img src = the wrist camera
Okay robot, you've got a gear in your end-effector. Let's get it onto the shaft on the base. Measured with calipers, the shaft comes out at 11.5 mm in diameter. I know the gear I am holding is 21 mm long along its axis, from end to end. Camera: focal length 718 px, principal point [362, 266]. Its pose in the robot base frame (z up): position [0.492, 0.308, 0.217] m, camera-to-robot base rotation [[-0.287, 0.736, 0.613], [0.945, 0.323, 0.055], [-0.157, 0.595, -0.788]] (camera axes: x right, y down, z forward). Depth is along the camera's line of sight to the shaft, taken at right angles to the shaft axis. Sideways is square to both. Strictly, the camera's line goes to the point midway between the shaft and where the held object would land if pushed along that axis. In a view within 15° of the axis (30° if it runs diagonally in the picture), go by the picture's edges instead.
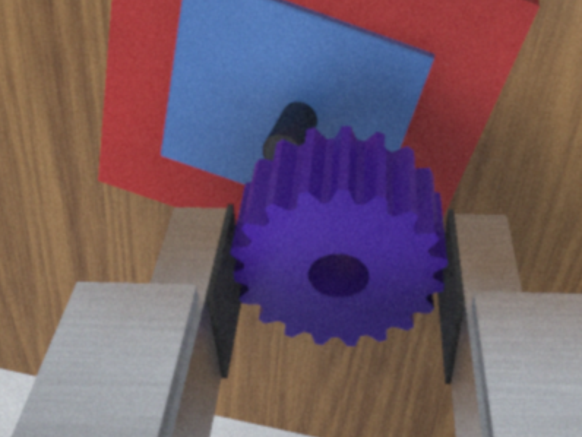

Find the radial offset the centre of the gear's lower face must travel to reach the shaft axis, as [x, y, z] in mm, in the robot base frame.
[18.0, -21.4, 0.0]
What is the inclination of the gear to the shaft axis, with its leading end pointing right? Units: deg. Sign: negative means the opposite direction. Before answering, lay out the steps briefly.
Leading end at [342, 209]
20 mm back along its center line: [338, 272]
If it were straight, that would be at [324, 262]
The difference has a component of 17.3 px right
At about 4.91 px/mm, that's 17.3 / 4.91 = 3.5 mm
Its back end leans asin(3.5 / 20) = 10° that way, so its leading end points left
Answer: -10
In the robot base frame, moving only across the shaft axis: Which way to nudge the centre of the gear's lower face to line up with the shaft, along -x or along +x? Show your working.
Move right ≈ -19.5 mm, along [0.10, 0.99, 0.00]
Move farther from the camera ≈ 20.1 mm, along [0.99, -0.10, 0.00]
x: -19.5 × 0.1 + 20.1 × 0.99 = 17.9 mm
Answer: +x
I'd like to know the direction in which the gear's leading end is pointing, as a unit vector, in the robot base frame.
[-0.07, -0.17, -0.98]
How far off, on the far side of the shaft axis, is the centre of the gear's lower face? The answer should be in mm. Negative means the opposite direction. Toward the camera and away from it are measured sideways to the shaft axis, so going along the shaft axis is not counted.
-20.1
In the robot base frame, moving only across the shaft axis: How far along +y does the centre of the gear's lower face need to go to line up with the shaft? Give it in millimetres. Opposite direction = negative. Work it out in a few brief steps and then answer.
Move right ≈ -19.5 mm, along [0.10, 0.99, 0.00]
Move farther from the camera ≈ 20.1 mm, along [0.99, -0.10, 0.00]
y: -19.5 × 0.99 + 20.1 × -0.1 = -21.3 mm
Answer: -21.3
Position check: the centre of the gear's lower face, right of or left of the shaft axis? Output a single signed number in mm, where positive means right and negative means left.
19.5
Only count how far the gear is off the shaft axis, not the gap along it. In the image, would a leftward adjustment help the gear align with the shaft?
Yes
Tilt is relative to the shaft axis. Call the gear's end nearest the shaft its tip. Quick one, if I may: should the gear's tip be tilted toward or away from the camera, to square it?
Away
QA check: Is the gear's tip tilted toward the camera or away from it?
The tip is tilted 3° toward the camera.
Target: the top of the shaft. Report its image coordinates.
[280, 154]
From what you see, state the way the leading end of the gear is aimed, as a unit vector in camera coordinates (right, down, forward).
[0.01, -0.69, 0.72]
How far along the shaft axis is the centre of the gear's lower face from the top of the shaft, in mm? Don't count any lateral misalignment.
42.7 mm
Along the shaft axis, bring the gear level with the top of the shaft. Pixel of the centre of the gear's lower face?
[370, 125]
